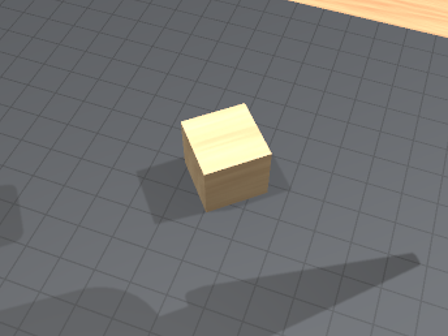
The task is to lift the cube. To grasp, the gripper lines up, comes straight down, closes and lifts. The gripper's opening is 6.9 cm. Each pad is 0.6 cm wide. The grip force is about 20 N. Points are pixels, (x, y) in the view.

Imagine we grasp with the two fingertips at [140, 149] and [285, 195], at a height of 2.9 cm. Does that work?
No.
